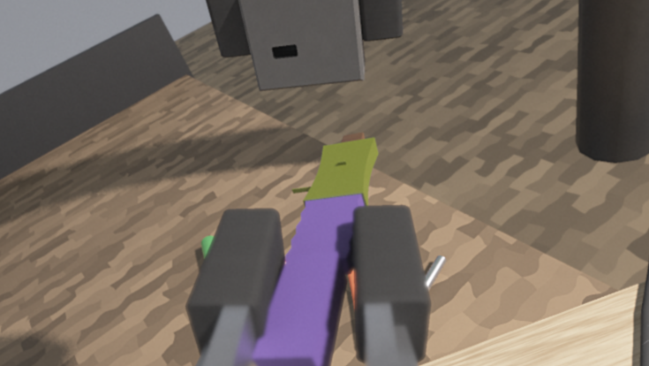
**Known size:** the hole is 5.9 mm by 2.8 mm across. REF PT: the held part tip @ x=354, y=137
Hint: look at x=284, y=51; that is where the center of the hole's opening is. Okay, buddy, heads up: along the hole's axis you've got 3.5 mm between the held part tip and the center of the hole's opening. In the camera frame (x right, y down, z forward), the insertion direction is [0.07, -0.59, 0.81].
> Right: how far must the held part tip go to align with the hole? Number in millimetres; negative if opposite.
-21
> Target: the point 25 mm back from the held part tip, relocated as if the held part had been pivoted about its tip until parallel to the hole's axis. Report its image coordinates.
x=349, y=191
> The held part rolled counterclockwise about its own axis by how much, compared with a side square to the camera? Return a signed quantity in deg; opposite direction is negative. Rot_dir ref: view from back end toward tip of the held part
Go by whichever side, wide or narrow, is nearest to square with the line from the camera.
28
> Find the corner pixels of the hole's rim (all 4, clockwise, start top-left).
x=271, y=47, x=296, y=44, x=298, y=56, x=273, y=59
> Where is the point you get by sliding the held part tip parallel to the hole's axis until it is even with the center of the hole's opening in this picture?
x=354, y=131
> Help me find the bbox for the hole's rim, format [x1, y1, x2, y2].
[271, 44, 298, 59]
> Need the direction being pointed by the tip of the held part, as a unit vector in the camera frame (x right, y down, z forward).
[0.16, -0.63, 0.76]
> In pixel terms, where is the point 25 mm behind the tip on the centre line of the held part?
x=338, y=196
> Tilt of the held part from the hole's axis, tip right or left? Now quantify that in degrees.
4 degrees right
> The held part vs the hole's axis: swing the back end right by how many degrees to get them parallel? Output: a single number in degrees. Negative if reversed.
4
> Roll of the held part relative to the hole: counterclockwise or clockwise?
counterclockwise
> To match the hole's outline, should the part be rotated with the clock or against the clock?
with
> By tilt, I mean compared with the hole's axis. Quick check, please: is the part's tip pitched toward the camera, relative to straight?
Yes
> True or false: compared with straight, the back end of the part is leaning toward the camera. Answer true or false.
false
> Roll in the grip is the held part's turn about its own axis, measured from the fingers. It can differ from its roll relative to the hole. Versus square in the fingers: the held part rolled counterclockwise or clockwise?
counterclockwise
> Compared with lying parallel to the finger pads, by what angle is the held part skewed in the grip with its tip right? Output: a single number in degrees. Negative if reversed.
9
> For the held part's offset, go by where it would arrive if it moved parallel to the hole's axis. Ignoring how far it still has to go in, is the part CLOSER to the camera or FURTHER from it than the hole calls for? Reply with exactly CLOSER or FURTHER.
FURTHER
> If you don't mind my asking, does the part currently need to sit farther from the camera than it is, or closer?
closer
